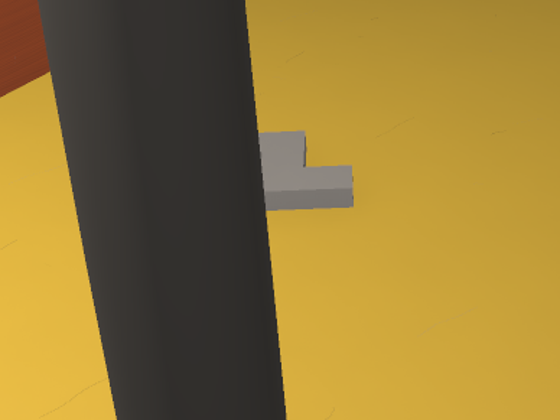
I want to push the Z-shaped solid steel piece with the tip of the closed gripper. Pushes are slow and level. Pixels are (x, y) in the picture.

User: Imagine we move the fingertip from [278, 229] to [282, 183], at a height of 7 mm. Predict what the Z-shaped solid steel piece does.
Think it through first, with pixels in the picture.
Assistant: In the picture, it goes mostly up.
The center of mass is at [283, 169].
The push's line passes through the center of mass.
Pushing up, through the center of mass, slides it with almost no turn.
Answer: It slides along with almost no turn.
